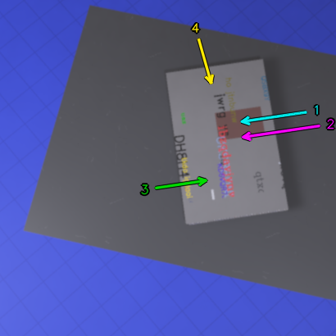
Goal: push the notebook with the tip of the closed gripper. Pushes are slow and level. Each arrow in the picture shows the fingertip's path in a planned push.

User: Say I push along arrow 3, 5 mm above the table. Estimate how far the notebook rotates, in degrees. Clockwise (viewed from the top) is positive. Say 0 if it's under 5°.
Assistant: -12
